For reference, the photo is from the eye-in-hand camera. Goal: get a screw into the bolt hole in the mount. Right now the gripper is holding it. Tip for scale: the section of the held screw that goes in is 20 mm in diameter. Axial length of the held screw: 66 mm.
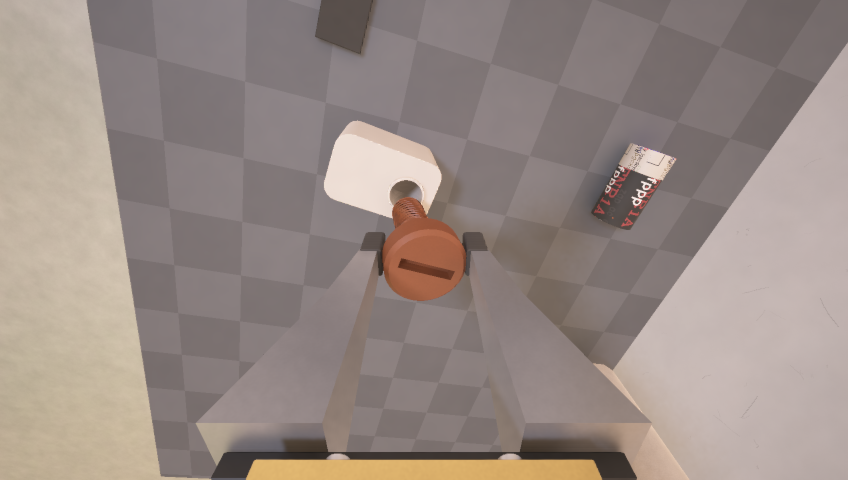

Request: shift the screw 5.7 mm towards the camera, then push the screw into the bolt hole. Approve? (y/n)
No. Tilt the screw's tail end 5.0 deg left, pivoting on its tip. Then make that move, and push it straight in.
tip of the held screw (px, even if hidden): x=407, y=211
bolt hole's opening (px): x=406, y=196
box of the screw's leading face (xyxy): [392, 197, 422, 224]
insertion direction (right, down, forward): [-0.09, -0.46, 0.88]
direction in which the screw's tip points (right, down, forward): [-0.17, -0.47, 0.87]
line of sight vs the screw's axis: 24.4 deg
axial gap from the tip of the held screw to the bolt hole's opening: 12.0 mm
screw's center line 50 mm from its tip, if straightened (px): x=412, y=251
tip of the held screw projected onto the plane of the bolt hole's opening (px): x=406, y=204
